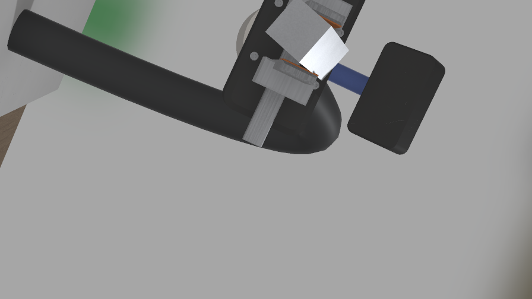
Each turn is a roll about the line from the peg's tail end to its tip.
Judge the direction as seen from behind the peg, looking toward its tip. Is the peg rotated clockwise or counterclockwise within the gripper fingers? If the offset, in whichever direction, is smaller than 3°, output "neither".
counterclockwise
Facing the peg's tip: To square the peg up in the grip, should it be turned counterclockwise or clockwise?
counterclockwise
